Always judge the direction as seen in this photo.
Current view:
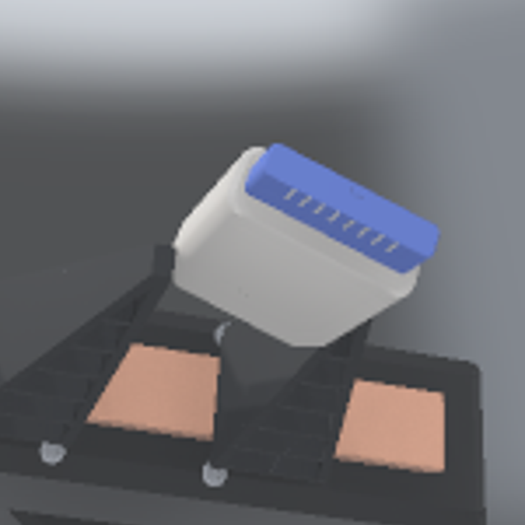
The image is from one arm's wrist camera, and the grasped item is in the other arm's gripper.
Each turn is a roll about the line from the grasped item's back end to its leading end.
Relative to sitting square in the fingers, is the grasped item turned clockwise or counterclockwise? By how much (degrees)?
clockwise, 17°
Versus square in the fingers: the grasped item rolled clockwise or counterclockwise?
clockwise
